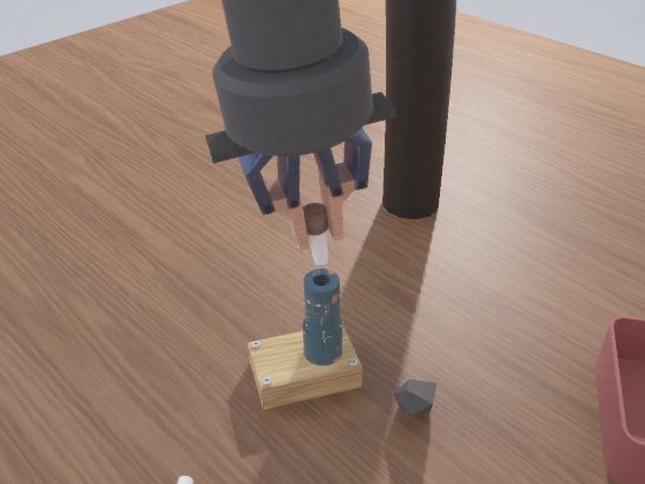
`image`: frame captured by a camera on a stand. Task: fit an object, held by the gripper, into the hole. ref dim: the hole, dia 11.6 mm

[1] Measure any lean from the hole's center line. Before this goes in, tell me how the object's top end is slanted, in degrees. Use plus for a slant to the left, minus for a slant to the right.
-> +6°
